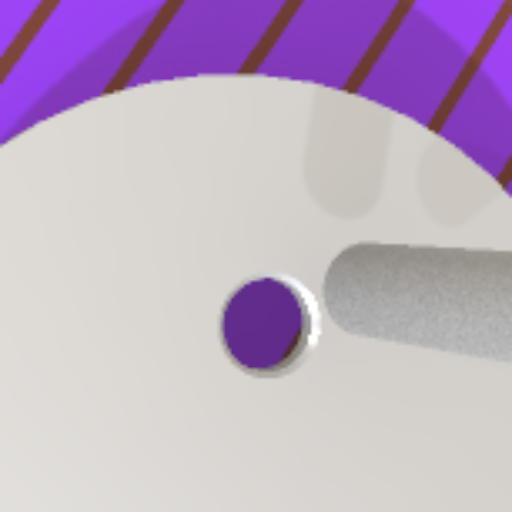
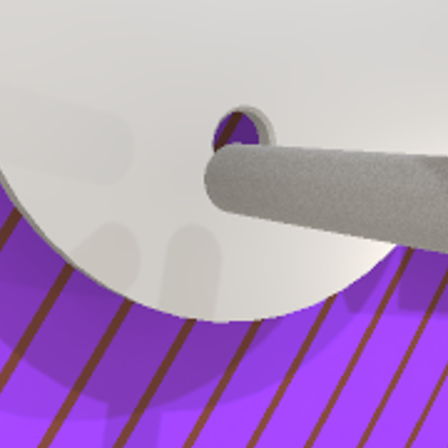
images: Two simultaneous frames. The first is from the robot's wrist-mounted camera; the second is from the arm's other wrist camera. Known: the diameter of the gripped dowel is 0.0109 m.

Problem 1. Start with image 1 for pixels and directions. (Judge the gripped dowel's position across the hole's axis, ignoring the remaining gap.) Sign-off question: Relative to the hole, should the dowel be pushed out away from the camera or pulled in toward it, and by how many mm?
In toward the camera, 7.2 mm
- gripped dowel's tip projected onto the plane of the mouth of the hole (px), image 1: [332, 285]
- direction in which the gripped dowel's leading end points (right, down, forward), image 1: [-0.44, 0.00, 0.90]
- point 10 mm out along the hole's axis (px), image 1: [299, 332]
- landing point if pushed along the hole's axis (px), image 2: [202, 174]
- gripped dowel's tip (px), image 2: [235, 178]
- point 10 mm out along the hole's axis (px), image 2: [279, 146]
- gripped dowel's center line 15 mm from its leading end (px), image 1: [432, 297]
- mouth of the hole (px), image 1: [269, 325]
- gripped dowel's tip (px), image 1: [364, 289]
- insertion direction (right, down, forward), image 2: [-0.52, -0.01, 0.85]

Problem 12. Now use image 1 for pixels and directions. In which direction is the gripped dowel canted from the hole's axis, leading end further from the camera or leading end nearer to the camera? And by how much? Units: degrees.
6° nearer

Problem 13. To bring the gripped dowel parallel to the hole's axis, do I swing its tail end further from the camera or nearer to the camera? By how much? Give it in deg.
6° nearer
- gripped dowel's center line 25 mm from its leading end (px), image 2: [323, 189]
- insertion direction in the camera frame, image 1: [-0.35, 0.01, 0.94]
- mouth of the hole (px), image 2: [244, 144]
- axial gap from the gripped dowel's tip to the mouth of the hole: 9.8 mm

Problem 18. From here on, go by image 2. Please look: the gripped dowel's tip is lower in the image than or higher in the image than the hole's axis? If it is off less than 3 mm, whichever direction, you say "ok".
lower

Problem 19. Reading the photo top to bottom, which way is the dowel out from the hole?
Toward the bottom

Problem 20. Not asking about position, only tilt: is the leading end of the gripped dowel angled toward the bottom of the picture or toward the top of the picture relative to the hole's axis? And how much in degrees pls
0°

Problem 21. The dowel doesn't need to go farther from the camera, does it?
Yes, it does.

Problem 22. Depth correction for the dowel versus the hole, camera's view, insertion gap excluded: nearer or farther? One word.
farther
